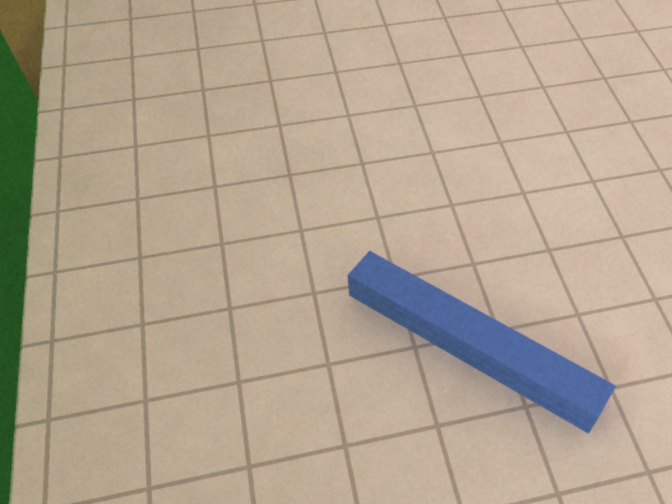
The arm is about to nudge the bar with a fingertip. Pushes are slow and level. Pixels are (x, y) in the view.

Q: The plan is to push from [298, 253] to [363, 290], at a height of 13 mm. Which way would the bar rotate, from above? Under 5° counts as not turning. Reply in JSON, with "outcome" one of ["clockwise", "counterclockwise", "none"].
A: {"outcome": "none"}
